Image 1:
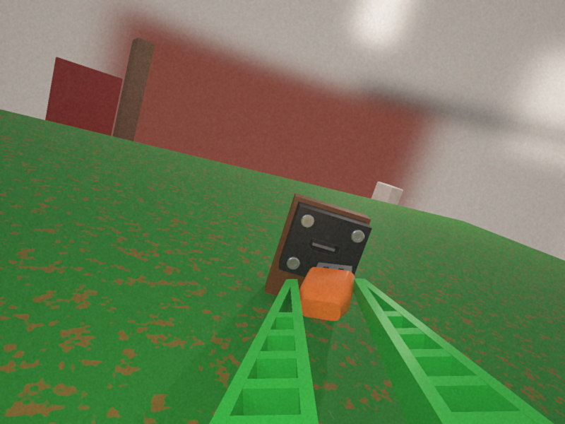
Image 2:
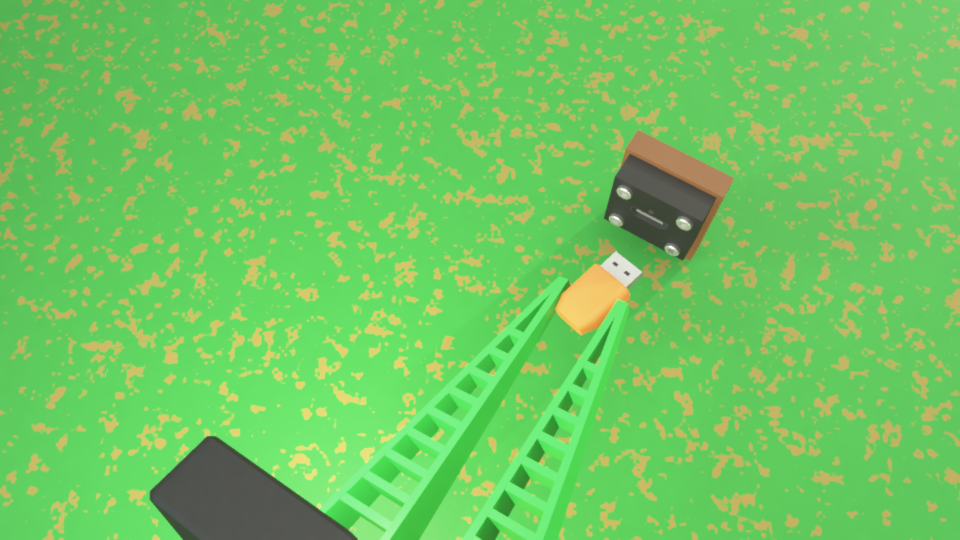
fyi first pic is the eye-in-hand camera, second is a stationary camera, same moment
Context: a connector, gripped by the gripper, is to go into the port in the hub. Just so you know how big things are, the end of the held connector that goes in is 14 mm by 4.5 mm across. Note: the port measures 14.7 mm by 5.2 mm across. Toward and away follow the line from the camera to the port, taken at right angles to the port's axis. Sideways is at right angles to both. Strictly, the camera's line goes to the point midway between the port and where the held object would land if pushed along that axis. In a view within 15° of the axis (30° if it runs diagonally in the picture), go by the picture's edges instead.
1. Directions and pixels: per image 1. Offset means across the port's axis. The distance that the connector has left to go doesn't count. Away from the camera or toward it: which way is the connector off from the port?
away
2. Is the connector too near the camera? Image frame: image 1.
No
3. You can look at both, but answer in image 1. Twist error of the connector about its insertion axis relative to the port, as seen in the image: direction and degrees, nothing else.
counterclockwise 18°
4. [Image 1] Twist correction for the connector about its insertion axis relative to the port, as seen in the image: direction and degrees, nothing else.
clockwise 18°
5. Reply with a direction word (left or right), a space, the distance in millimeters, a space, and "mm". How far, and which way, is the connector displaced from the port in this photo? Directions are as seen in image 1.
right 1.0 mm
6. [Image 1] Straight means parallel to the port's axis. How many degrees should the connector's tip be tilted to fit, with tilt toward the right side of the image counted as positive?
-18°
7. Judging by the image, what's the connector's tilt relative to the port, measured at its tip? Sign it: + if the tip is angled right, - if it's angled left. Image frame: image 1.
18°
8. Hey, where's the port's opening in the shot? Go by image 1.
(323, 247)
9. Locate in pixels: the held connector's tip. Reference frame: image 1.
(335, 268)
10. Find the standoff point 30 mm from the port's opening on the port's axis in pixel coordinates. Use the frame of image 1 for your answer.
(333, 272)
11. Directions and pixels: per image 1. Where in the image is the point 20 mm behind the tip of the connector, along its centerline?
(326, 292)
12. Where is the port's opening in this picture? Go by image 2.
(648, 218)
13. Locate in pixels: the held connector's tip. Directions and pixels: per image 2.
(630, 264)
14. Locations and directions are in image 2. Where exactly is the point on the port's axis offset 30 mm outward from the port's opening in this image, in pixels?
(611, 278)
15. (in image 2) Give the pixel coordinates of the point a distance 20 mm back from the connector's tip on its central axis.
(592, 299)
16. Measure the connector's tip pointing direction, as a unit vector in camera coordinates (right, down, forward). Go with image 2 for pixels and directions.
[0.74, -0.66, 0.13]
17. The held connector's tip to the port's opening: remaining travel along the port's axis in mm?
19.9 mm
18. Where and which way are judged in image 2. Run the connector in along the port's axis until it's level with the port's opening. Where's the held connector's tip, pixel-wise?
(654, 224)
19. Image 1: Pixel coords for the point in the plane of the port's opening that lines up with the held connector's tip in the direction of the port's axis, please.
(328, 253)
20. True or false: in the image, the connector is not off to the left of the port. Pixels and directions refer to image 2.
True
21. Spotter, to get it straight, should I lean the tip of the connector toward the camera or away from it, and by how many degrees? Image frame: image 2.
Away from the camera, 11°
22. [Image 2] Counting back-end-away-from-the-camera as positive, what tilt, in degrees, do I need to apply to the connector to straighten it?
-11 degrees
